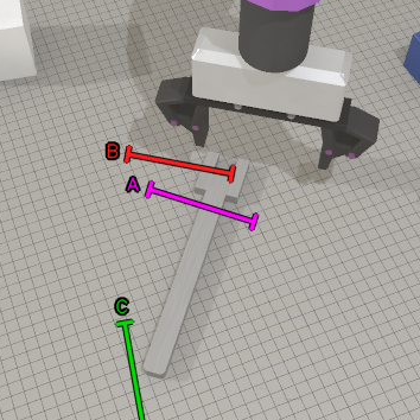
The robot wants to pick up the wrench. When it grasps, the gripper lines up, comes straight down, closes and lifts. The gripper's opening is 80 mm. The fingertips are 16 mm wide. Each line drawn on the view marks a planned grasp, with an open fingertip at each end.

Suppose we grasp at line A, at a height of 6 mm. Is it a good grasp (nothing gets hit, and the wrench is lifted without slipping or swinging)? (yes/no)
yes
